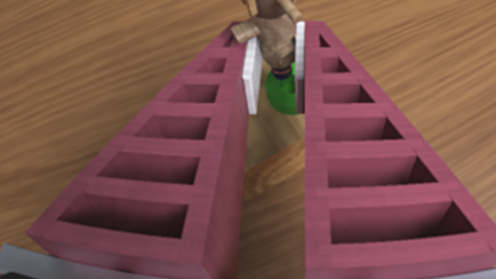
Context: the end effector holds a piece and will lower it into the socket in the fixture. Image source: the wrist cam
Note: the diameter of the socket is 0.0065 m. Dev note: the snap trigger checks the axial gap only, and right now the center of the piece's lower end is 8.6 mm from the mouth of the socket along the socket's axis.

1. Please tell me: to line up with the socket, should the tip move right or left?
right
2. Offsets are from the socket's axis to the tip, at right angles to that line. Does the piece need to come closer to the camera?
No.
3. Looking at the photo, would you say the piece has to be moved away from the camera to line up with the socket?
Yes
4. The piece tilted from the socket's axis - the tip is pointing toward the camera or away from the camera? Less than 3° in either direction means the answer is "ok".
ok
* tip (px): (282, 71)
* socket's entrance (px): (291, 83)
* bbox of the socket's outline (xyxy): [281, 73, 302, 92]
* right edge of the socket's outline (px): (302, 81)
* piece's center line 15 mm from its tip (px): (277, 40)
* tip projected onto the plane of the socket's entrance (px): (284, 85)
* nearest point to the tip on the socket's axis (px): (290, 68)
